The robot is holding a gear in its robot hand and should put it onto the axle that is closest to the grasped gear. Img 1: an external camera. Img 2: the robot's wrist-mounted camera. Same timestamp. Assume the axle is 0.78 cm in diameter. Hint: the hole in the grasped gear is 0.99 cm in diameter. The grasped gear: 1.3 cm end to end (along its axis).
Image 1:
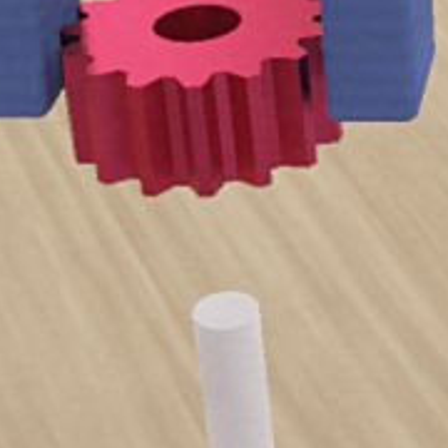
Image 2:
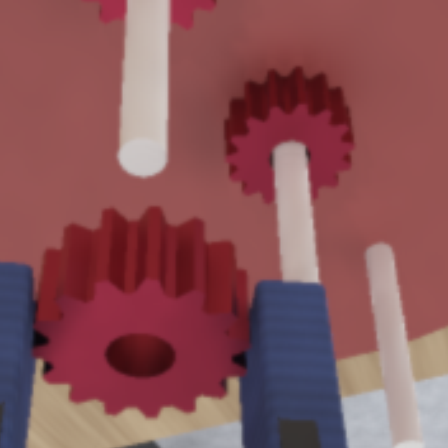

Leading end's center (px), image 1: (209, 130)
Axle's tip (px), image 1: (225, 310)
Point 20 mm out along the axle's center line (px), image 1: (209, 164)
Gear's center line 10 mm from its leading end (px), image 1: (200, 50)
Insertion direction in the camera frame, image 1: [0.06, 0.87, 0.48]
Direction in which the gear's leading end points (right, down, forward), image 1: [0.07, 0.90, 0.44]
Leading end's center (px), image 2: (143, 285)
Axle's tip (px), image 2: (142, 157)
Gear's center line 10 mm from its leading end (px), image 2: (141, 338)
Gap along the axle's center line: 25.4 mm
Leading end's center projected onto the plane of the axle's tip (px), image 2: (147, 165)
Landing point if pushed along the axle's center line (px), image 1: (230, 317)
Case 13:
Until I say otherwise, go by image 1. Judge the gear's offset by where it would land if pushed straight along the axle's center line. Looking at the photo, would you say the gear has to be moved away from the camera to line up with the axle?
Yes
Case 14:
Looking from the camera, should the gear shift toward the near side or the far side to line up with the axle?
Far side
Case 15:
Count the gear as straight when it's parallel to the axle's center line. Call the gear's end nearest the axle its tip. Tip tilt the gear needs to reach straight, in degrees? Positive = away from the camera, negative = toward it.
+3°
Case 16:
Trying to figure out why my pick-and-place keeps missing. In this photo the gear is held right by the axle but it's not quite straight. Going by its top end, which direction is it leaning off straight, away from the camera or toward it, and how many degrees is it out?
Away from the camera, 3°
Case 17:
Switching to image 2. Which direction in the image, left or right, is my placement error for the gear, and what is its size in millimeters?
Right, 0.8 mm
